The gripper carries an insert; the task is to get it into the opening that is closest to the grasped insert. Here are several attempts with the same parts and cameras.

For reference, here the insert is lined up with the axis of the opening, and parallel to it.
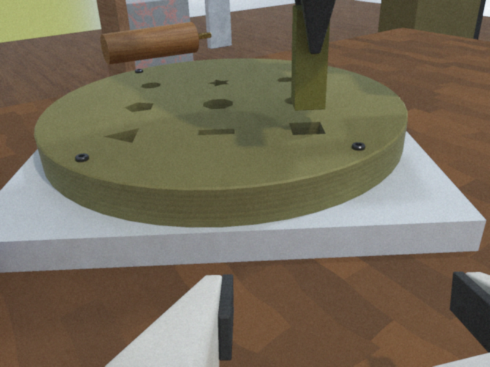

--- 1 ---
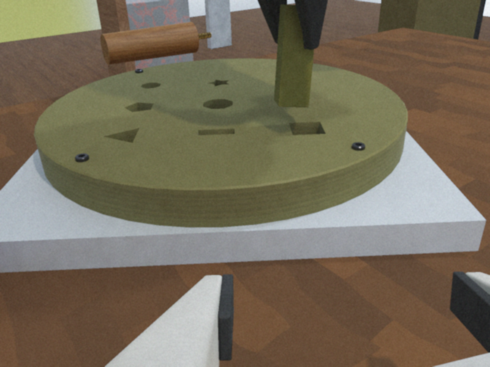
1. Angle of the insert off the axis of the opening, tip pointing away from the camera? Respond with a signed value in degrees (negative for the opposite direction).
-7.5

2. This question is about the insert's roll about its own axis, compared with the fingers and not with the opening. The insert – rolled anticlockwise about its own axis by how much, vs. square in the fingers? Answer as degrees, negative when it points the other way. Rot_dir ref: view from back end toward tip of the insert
-25.4

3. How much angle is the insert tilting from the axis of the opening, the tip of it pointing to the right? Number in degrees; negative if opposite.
-3.4

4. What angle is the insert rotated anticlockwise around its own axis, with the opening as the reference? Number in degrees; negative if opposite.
3.6

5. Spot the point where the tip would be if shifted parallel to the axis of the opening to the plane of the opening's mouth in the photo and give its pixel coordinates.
[290, 127]

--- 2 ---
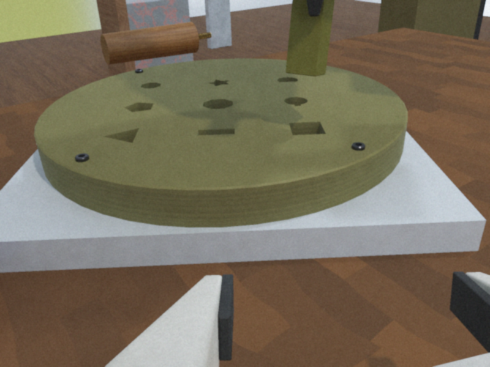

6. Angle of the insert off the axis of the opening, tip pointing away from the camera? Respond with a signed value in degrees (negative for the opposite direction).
-10.2

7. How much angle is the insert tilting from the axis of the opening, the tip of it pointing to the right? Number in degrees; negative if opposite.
-4.5

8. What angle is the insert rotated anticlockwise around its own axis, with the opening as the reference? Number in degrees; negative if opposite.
-29.8

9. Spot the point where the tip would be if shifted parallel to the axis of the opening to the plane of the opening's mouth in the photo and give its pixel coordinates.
[303, 129]

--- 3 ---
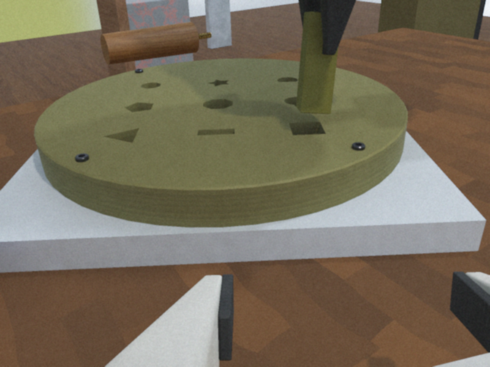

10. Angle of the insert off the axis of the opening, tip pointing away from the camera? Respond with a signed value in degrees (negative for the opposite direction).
-9.8

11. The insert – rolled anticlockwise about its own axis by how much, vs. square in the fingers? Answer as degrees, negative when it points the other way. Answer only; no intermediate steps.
-10.5

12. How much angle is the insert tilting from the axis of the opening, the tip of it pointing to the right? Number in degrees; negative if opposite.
-3.4

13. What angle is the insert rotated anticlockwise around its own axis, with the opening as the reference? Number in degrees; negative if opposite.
0.9

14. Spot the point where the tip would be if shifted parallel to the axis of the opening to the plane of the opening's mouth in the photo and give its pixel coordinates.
[312, 128]
